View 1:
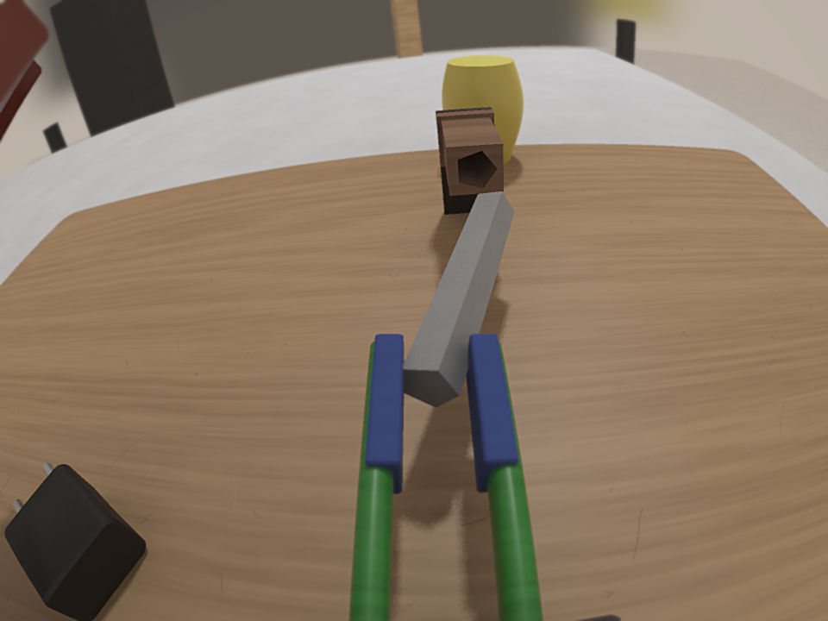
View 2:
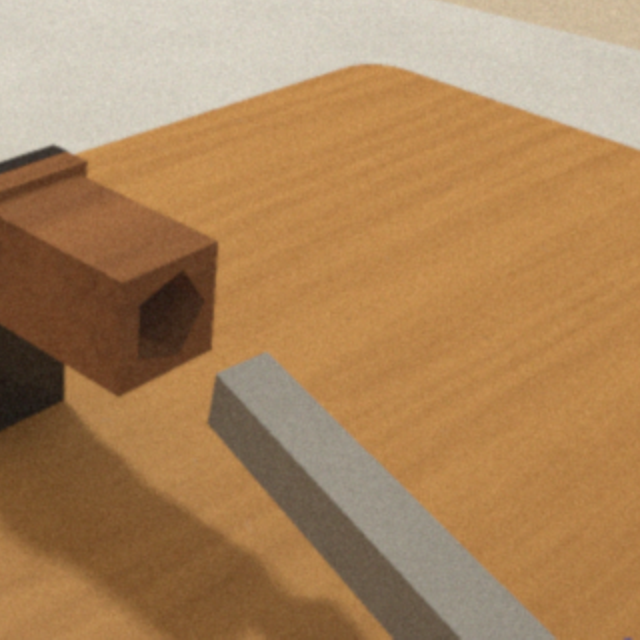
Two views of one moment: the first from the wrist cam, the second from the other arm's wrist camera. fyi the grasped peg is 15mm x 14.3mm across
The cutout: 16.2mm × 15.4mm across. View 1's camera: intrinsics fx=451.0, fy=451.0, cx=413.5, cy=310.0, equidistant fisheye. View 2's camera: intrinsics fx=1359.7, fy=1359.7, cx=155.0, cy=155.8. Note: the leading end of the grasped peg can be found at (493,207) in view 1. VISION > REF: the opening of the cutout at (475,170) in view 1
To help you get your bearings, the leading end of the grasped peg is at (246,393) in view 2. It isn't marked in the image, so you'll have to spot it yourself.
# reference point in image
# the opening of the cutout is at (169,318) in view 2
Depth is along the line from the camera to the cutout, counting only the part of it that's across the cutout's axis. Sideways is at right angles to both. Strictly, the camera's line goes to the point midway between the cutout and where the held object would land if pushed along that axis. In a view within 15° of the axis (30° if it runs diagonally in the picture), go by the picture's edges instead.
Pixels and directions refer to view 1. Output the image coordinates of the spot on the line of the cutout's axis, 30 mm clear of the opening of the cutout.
(486,206)
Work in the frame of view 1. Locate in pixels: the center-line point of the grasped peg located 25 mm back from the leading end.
(480,244)
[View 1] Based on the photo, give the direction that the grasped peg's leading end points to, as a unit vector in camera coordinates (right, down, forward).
[0.31, -0.66, 0.68]
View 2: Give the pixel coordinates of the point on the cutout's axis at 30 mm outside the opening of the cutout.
(312,397)
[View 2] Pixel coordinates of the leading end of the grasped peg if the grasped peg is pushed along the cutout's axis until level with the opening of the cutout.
(187,360)
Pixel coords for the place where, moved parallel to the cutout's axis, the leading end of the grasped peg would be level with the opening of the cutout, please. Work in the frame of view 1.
(488,191)
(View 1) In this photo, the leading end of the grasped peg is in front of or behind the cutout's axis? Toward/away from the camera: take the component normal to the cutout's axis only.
behind
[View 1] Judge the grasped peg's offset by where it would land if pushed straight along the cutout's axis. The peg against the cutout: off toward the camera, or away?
away
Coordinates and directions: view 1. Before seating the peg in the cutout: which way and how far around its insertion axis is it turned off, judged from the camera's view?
clockwise 6°
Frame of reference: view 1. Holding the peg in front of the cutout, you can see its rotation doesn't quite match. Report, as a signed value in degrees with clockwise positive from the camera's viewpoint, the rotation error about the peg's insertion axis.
+6 degrees
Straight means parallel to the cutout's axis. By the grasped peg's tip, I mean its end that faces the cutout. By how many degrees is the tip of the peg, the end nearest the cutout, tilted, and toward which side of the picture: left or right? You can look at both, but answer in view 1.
18° to the right
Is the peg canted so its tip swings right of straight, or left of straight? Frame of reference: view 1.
Right
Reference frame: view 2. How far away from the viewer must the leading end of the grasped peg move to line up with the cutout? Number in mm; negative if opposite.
-10.1
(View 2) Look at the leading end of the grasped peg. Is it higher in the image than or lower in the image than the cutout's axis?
lower
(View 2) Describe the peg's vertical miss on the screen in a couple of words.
Too far down
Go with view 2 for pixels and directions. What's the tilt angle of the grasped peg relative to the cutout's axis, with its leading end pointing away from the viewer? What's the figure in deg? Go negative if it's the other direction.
+14
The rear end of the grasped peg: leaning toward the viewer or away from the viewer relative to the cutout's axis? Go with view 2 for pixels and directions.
toward
